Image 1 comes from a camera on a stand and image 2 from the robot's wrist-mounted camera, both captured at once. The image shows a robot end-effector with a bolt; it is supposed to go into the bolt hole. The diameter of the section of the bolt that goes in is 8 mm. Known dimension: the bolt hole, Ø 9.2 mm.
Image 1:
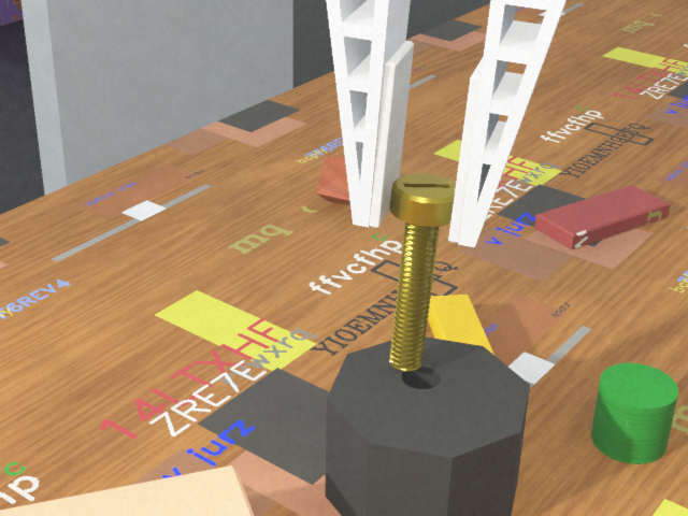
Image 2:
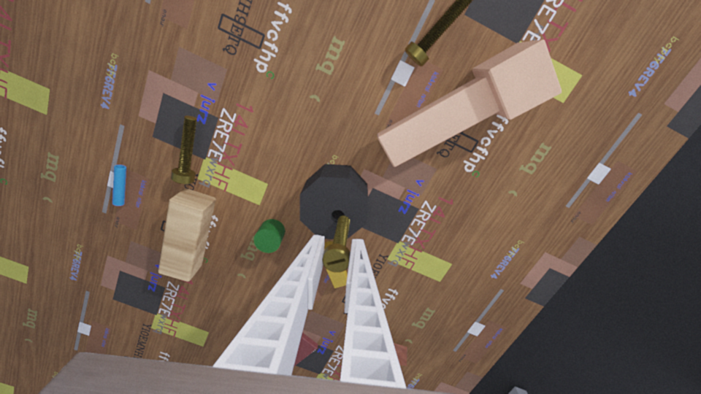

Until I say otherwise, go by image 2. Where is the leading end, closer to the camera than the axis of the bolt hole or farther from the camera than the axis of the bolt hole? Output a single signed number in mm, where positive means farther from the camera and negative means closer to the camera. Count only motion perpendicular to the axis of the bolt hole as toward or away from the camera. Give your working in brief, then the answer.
Image 2: leading end at (343, 220), bolt hole at (337, 216)
Image 1: leading end at (405, 363), bolt hole at (420, 377)
Let g be the gap along the axis, d the offset away from image 2's camera, and s the offset to the right in image 2
s ≈ 4.3 mm
In image 2 it looks 2.2 mm out along the axis: 0.43 g + 0.9 d - 0.02 s = 2.2
In image 1 it looks 3.1 mm out along the axis: 0.82 g + 0.56 d + 0.13 s = 3.1
Solving: g = 2.0 mm, d = 1.6 mm
Final answer: 1.6
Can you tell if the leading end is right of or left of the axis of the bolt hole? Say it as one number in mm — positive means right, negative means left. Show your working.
Leading end at (343, 220), bolt hole at (337, 216)
Gap along the axis ≈ 2.1 mm
Pushed straight in, it lands at (344, 219)
Its miss has a component of 6.6 px right
Scale that way ≈ 1.52 px/mm
Offset = 6.6 / 1.52 = 4.3 mm
Final answer: 4.3
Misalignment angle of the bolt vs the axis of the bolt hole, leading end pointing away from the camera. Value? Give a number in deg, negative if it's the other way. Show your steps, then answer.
Leading end at (343, 220)
30 mm back along its center line: (339, 245)
If it were straight, that would be at (341, 243)
The difference has a component of 2.6 px farther from the camera
At about 1.53 px/mm, that's 2.6 / 1.53 = 1.7 mm
Its back end leans asin(1.7 / 30) = 3° that way, so its leading end points closer to the camera
Final answer: -3
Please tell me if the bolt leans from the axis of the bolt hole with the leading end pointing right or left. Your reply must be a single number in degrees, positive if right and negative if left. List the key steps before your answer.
Leading end at (343, 220)
30 mm back along its center line: (339, 245)
If it were straight, that would be at (341, 243)
The difference has a component of 2.1 px left
At about 1.75 px/mm, that's 2.1 / 1.75 = 1.2 mm
Its back end leans asin(1.2 / 30) = 2° that way, so its leading end points right
Final answer: 2
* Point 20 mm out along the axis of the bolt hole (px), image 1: (425, 305)
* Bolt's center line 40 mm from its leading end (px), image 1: (424, 209)
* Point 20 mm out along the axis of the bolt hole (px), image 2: (335, 230)
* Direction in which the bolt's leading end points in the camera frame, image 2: [0.08, -0.42, 0.91]
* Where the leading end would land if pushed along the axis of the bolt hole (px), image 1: (405, 370)
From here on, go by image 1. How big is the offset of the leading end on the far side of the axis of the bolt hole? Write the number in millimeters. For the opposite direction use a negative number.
2.5
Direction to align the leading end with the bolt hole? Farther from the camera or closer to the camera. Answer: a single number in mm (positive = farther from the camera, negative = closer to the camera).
-2.5
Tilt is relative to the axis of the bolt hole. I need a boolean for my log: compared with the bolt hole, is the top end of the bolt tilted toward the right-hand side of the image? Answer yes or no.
yes
